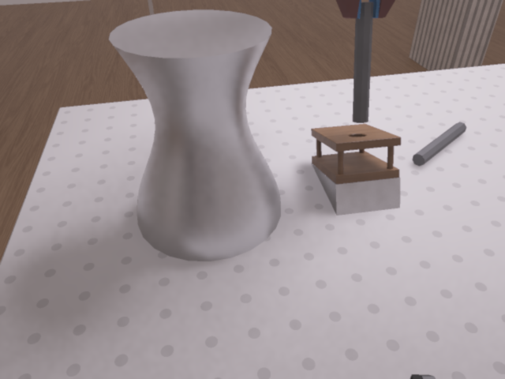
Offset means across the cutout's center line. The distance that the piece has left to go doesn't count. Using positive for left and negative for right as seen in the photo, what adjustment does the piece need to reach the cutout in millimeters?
+2.1 mm

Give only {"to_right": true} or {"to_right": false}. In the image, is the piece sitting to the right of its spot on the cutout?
{"to_right": true}

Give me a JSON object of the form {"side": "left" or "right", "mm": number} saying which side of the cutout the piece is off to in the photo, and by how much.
{"side": "right", "mm": 2.1}
